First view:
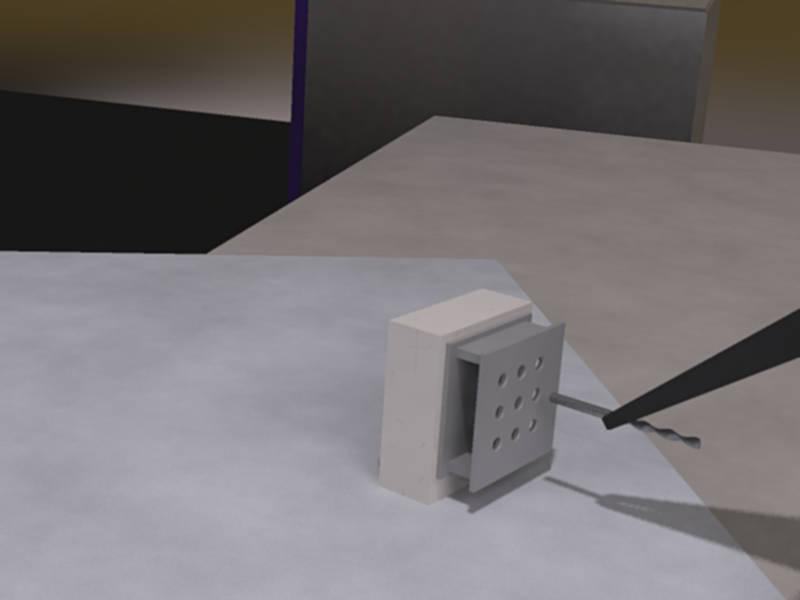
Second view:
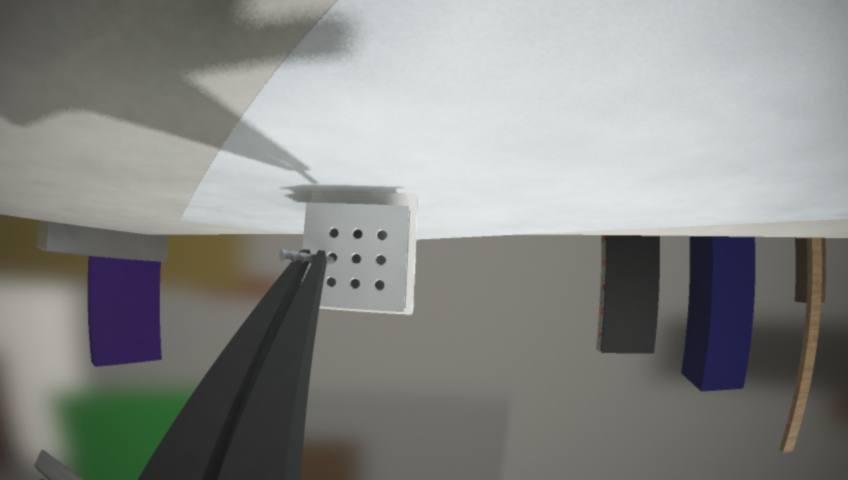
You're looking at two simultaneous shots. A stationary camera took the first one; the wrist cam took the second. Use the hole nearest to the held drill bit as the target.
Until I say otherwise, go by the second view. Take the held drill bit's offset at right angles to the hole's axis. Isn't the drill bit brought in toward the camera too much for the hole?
Yes

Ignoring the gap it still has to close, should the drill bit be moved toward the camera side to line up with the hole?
No

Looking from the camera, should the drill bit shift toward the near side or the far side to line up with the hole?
Far side

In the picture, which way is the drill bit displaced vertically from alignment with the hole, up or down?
Down
